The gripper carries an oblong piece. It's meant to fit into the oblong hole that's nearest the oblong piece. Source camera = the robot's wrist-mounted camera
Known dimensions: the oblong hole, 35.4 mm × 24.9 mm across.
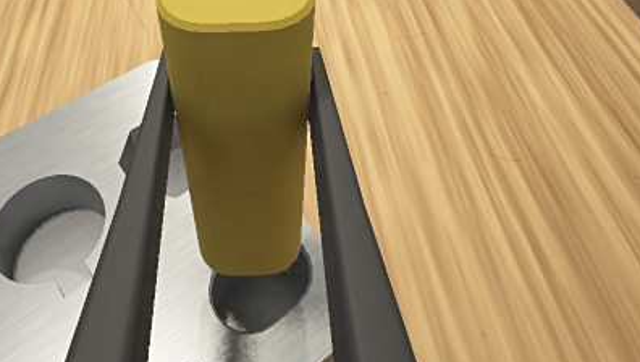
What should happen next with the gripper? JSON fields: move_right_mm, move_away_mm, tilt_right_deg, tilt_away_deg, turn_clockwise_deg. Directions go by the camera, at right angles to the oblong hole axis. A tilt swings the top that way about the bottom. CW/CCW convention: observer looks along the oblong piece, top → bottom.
{"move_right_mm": 4.1, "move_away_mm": -5.2, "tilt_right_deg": 2, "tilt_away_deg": -2, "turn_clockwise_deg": -36}
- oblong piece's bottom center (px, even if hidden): (250, 241)
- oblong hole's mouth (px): (261, 279)
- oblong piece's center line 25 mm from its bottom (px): (247, 199)
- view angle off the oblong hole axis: 21.2°
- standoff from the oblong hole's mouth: 16.3 mm
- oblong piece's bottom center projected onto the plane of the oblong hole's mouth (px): (249, 262)
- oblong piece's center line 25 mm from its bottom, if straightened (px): (250, 203)
